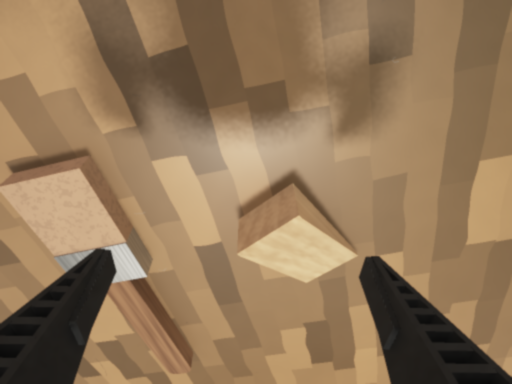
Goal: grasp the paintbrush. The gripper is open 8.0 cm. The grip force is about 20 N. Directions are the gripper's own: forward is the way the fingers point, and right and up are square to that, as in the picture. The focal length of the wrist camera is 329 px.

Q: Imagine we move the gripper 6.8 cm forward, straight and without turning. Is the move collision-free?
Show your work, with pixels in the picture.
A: Path of the gripper's tip: [239, 263] to [243, 160]
Height above the table: 6.2 cm to -0.6 cm
After 6.3 cm, a finger hits the table at [327, 177].
Answer: No
